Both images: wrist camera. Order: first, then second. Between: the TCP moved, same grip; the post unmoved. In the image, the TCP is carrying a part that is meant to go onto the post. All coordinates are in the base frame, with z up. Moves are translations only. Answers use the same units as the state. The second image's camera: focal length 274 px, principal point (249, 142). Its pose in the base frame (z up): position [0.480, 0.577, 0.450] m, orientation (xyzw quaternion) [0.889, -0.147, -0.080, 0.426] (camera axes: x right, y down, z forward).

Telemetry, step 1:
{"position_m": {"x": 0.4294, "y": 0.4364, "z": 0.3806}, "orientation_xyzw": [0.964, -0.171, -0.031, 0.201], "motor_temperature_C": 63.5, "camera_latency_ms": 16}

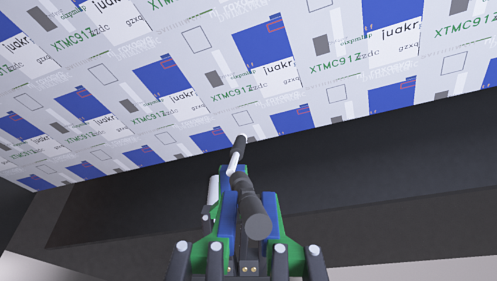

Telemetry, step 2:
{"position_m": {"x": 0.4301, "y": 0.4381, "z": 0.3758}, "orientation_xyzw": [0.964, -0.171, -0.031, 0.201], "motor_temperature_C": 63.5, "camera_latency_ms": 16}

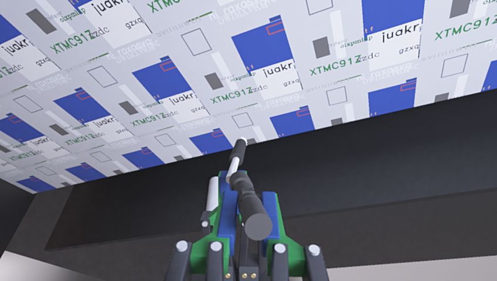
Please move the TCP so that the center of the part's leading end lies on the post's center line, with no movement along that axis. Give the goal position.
{"x": 0.4234, "y": 0.4403, "z": 0.3758}
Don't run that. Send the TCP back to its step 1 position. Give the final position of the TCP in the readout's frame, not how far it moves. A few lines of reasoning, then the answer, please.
Now at {"x": 0.4301, "y": 0.4381, "z": 0.3758}
Move by {"x": -0.0007, "y": -0.0017, "z": 0.0048}
x: 0.4301 - 0.0007 = 0.4294
y: 0.4381 - 0.0017 = 0.4364
z: 0.3758 + 0.0048 = 0.3806
Answer: {"x": 0.4294, "y": 0.4364, "z": 0.3806}
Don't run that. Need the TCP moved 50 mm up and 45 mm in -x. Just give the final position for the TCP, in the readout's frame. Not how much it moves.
{"x": 0.3851, "y": 0.4381, "z": 0.4258}
